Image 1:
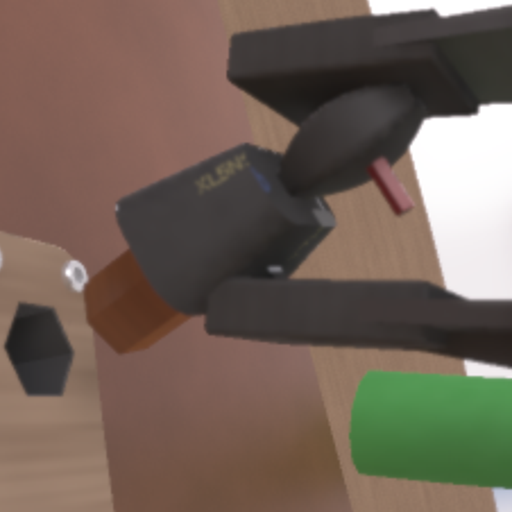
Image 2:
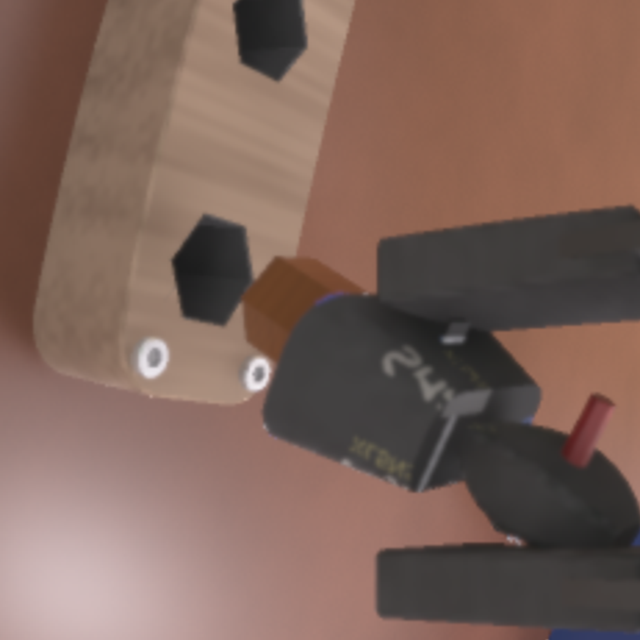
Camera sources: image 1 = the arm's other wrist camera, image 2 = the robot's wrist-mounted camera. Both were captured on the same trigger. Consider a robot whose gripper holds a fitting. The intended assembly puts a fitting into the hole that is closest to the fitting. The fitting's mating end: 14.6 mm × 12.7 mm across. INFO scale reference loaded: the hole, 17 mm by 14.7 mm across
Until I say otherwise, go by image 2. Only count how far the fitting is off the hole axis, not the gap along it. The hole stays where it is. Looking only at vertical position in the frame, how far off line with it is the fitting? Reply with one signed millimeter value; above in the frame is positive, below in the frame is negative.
-3 mm

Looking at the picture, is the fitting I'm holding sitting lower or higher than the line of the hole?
lower

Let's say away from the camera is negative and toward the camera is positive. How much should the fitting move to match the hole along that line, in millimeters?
-2 mm

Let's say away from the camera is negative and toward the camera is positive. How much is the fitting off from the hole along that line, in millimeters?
+2 mm

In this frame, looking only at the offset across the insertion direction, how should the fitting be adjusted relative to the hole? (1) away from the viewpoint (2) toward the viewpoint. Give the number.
1

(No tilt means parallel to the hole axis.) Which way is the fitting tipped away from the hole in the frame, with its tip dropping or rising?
rising

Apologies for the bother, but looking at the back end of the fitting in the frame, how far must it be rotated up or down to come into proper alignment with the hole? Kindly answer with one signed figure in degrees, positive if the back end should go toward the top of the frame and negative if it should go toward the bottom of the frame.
+20°

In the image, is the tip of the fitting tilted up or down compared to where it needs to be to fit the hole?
up

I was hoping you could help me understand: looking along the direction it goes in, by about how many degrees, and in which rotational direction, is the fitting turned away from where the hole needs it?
10° counterclockwise

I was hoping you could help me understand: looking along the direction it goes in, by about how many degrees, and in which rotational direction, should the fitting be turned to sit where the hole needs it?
10° clockwise

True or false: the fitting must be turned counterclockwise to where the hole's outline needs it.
False
